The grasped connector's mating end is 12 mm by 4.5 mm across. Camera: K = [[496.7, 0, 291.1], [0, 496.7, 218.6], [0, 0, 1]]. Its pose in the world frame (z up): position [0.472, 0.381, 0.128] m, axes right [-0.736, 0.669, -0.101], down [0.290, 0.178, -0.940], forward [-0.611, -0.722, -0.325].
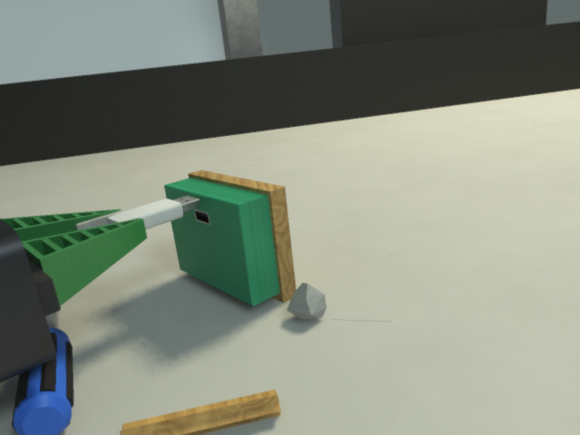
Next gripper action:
Tilt the grasped connector's rear end 2 deg away from the camera, pivoting on its tip. Move the grasped connector 9 mm down in the image. Then push it straight in.

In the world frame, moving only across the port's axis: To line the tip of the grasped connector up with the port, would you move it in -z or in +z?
-z

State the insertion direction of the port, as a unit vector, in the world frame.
[-1.00, 0.00, 0.00]

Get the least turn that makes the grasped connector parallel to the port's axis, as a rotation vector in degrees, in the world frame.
[0, 0, -2]

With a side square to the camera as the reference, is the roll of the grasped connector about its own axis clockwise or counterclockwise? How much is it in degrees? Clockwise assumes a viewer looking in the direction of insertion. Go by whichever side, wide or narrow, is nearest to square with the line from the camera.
Clockwise, 19 deg

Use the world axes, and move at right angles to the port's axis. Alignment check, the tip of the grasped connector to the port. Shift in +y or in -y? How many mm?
+y, 3 mm
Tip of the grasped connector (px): (194, 201)
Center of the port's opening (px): (202, 216)
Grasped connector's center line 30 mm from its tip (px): (143, 217)
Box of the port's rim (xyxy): [195, 210, 209, 223]
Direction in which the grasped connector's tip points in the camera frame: [0.71, -0.29, 0.64]
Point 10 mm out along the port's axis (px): (185, 222)
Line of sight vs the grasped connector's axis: 60 deg
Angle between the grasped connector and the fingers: 2 deg
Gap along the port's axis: 1 mm
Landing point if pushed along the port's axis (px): (196, 200)
